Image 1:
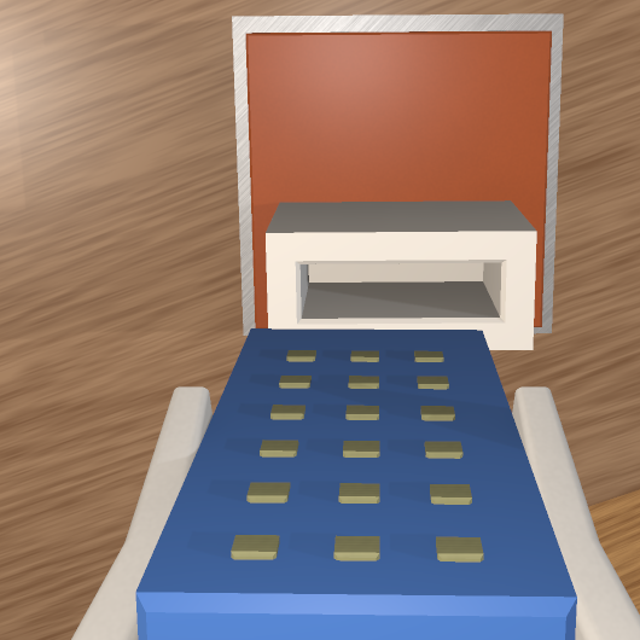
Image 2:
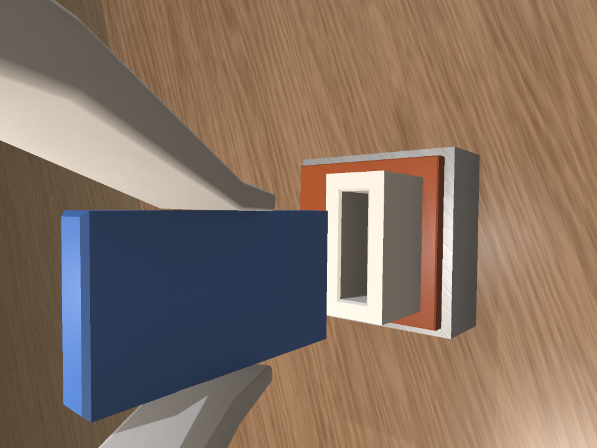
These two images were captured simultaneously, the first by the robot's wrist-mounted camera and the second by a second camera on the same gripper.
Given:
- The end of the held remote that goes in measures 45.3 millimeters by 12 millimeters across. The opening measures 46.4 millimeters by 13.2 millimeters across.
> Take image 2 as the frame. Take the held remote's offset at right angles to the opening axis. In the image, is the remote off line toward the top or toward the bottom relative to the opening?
Toward the bottom
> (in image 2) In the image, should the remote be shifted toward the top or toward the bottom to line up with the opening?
Toward the top
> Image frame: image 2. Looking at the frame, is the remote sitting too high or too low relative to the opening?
Too low
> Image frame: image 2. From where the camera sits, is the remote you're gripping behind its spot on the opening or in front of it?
In front
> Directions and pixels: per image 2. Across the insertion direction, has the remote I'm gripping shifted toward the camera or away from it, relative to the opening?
It has shifted toward the camera.
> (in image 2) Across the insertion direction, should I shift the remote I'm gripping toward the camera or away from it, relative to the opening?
I should shift it away from the camera.
